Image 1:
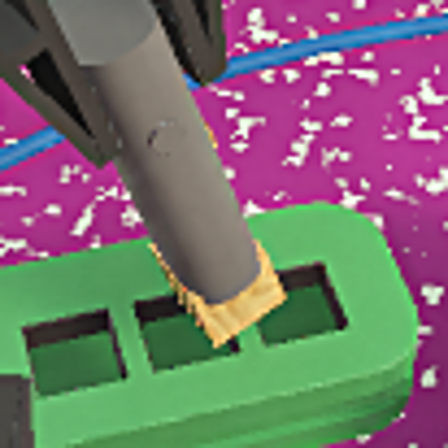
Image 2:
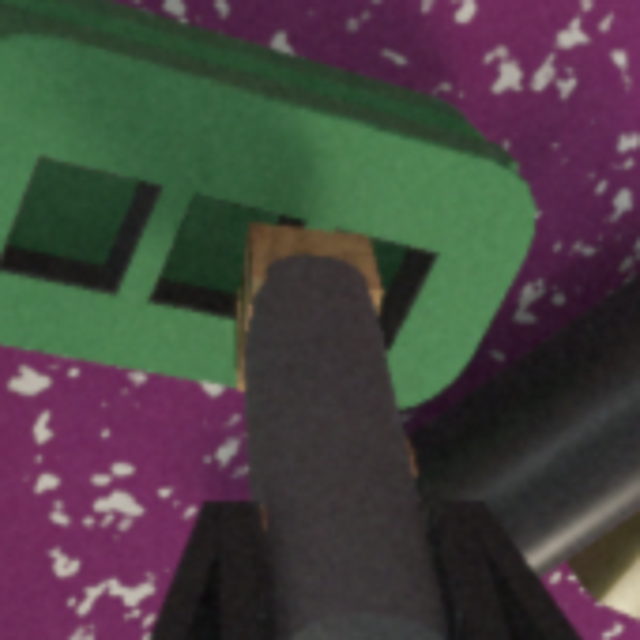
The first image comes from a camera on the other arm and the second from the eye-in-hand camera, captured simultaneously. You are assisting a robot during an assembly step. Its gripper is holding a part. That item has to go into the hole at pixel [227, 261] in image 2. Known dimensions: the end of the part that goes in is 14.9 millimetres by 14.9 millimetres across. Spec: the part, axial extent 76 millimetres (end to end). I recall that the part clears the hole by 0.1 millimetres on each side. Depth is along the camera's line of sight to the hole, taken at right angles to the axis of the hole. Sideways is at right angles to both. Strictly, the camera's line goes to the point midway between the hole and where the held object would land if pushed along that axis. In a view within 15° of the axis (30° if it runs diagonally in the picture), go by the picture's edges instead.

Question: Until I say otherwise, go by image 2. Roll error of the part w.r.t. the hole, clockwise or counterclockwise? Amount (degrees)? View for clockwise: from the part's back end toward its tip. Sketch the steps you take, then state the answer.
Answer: Across its tip, its midline runs from (244, 274) to (355, 285)
Matched to the hole, that would run from (248, 261) to (351, 298)
So it's rolled about 15° counterclockwise
=> 15 deg counterclockwise
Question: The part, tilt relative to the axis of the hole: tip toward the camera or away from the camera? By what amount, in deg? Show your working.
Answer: Tip at (300, 279)
50 mm back along its center line: (332, 519)
If it were straight, that would be at (460, 547)
The difference has a component of 72.6 px toward the camera
At about 7.19 px/mm, that's 72.6 / 7.19 = 10.1 mm
Its back end leans asin(10.1 / 50) = 12° that way, so its tip points away from the camera
=> 12 deg away
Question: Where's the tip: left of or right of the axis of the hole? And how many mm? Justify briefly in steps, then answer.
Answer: Tip at (300, 279), hole at (227, 261)
Gap along the axis ≈ 3.6 mm
Pushed straight in, it lands at (291, 264)
Its miss has a component of 53.6 px right
Scale that way ≈ 7.88 px/mm
Offset = 53.6 / 7.88 = 6.8 mm
=> 6.8 mm right
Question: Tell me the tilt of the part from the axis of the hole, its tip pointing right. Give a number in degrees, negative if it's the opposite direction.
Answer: 11
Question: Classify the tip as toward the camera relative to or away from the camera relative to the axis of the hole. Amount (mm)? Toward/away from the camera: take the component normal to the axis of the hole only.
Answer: 5.4 mm away
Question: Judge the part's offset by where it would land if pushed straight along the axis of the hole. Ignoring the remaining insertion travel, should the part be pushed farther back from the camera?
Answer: No.
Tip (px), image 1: (230, 297)
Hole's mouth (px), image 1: (185, 327)
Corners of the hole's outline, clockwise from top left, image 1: (134, 303), (215, 285), (238, 351), (154, 370)
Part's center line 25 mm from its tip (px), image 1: (191, 216)
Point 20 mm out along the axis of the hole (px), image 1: (184, 254)
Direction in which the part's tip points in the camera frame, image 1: [0.25, 0.66, 0.71]
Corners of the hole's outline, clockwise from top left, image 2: (196, 196), (303, 223), (257, 322), (151, 300)
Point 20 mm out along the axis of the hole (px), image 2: (275, 351)
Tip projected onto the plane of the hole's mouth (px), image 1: (229, 310)
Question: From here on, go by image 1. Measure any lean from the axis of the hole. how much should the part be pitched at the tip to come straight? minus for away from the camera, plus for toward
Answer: +5°
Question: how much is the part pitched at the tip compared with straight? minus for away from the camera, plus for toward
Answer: -5°
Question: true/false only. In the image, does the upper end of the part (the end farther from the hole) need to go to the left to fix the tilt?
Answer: false
